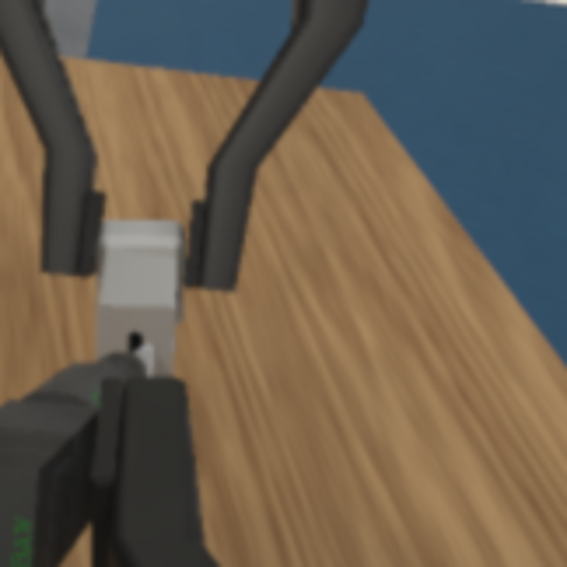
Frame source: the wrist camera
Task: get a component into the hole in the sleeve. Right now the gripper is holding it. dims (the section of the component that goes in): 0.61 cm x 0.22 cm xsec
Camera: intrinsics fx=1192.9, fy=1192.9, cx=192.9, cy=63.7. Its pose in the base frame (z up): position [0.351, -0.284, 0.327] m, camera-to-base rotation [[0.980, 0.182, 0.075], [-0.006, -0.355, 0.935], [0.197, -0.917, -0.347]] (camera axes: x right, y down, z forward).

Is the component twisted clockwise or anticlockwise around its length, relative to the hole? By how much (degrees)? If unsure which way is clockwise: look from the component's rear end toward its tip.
Hard to tell from this view: probably between 24.0° clockwise and 4.0° anticlockwise. I'd look again from closer, or from another side.
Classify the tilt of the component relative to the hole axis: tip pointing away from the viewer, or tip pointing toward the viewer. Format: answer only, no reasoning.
away
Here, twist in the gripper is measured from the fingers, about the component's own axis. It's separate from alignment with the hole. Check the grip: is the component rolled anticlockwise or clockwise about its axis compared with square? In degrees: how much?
Unclear from this view: somewhere between 20.0° clockwise and 8.0° anticlockwise. A closer look or another angle would help.
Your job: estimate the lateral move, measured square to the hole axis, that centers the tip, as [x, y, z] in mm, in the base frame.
[-2.5, 0.0, 0.5]
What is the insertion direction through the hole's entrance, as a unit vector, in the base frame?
[0.00, 1.00, 0.07]
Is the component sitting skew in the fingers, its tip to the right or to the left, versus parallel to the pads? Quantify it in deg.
7.3° right
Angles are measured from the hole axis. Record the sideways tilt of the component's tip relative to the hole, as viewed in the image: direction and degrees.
Right, 8.7°
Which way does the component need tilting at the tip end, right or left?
Left
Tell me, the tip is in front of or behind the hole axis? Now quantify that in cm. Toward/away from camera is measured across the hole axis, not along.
0.1 cm behind
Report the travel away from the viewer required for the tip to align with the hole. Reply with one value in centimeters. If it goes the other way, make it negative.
-0.1
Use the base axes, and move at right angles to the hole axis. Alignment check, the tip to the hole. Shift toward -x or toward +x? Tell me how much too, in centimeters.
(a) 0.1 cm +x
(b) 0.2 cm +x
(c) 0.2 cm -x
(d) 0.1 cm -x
c
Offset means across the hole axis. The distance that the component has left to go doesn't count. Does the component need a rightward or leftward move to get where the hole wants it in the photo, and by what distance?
Leftward, 2 mm
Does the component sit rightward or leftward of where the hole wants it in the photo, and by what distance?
Rightward, 2 mm
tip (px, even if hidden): (148, 360)
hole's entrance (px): (135, 347)
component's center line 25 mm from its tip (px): (121, 387)
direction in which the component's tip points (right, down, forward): [0.12, 0.09, 0.99]
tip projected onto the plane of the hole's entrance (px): (149, 352)
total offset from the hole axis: 0.3 cm
